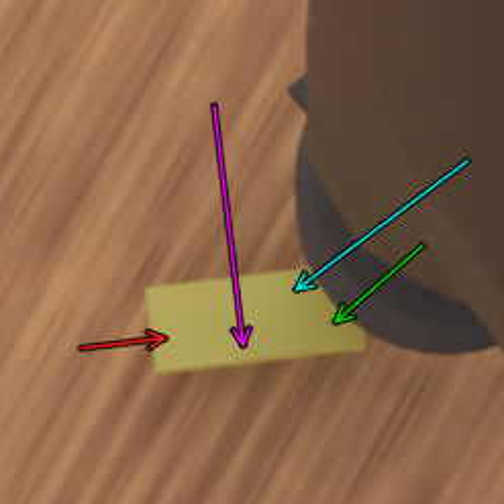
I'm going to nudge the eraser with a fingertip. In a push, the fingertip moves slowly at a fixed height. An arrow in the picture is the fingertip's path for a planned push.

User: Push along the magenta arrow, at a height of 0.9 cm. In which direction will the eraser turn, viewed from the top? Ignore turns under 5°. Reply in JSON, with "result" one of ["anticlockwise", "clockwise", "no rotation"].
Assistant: {"result": "anticlockwise"}
